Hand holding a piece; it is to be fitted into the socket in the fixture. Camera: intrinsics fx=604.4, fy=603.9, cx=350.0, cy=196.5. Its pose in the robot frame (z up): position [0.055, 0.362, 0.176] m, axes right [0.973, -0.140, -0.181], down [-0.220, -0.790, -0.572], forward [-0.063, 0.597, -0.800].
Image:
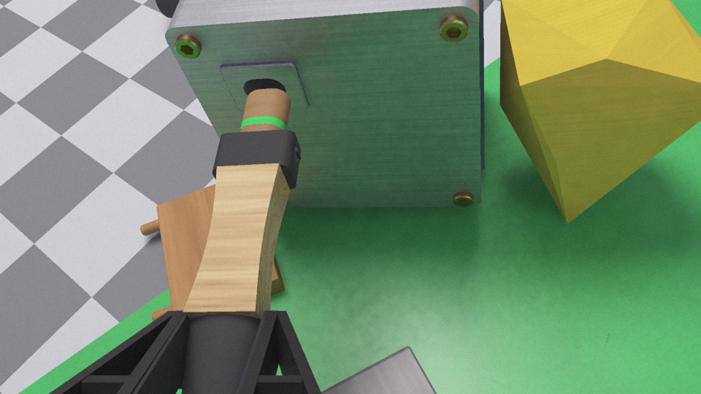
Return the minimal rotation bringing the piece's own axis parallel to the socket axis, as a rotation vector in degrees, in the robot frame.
[0, 0, -3]
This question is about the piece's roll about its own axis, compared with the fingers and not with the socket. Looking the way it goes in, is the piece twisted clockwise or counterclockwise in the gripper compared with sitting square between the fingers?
It's twisted counterclockwise in the gripper.
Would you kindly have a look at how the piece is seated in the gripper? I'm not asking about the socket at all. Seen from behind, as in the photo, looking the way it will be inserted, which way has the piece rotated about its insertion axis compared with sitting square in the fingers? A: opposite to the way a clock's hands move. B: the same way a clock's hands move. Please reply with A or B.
A
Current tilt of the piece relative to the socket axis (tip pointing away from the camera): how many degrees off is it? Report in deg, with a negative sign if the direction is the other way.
2
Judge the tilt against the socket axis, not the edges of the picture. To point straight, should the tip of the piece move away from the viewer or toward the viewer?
toward
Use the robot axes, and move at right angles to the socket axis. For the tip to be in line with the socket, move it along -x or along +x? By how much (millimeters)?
-x, 4.5 mm
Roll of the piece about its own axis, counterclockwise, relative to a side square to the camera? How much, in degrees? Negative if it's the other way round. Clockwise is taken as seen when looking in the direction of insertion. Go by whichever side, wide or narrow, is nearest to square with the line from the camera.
23
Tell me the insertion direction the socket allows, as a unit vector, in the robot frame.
[0.26, 0.97, 0.00]
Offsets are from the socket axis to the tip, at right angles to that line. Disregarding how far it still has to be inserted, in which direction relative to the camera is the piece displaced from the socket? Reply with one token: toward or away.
toward
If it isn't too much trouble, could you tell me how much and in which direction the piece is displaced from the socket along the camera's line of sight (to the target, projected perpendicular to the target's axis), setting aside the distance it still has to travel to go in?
7.0 mm toward the camera
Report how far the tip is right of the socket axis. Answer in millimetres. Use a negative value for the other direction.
1.7
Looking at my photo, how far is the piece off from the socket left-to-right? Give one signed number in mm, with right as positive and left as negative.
+1.7 mm
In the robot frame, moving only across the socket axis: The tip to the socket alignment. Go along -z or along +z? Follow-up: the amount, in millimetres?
-z, 5.5 mm
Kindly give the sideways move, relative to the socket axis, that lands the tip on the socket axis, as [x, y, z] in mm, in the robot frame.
[-4.5, 1.2, -5.5]
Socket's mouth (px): [264, 90]
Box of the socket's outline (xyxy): [243, 78, 286, 101]
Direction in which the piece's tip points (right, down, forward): [0.06, -0.82, 0.57]
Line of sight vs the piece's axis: 47°
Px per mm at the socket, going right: 3.9
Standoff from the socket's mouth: 8.9 mm
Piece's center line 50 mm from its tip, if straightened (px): [220, 283]
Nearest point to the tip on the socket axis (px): [258, 115]
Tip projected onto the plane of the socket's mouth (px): [276, 74]
